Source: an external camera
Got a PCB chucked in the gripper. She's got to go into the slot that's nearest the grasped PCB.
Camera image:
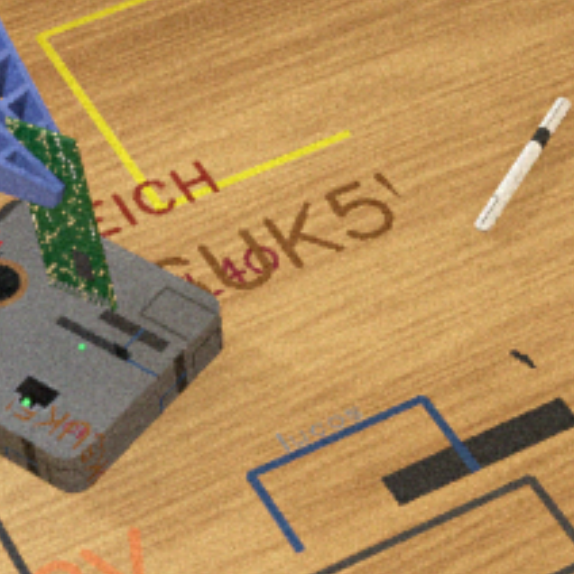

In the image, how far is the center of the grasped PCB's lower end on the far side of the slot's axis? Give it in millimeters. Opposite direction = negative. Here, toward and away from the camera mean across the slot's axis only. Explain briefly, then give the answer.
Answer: Tip at (84, 297), slot at (92, 337)
Gap along the axis ≈ 12.4 mm
Pushed straight in, it lands at (89, 326)
Its miss has a component of 11.6 px away from the camera
Scale that way ≈ 2.49 px/mm
Offset = 11.6 / 2.49 = 4.7 mm
Answer: +4.7
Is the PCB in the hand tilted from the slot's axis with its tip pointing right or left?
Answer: right
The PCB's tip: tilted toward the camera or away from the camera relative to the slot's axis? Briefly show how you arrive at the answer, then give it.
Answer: Tip at (84, 297)
50 mm back along its center line: (47, 155)
If it were straight, that would be at (62, 173)
The difference has a component of 23.0 px away from the camera
At about 2.54 px/mm, that's 23.0 / 2.54 = 9.1 mm
Its top leans asin(9.1 / 50) = 10° that way, so its tip points toward the camera
Answer: toward
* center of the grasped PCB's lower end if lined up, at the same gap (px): (87, 309)
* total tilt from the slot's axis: 11°
